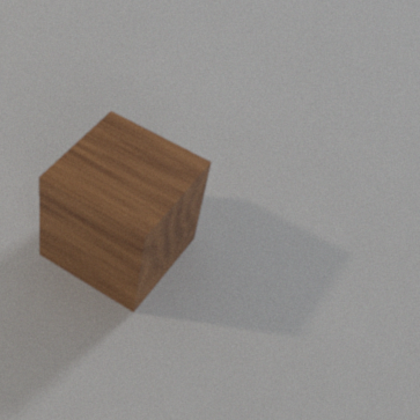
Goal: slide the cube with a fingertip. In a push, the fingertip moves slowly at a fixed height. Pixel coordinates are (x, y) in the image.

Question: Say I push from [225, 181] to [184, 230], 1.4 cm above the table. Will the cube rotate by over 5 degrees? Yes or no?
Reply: Yes
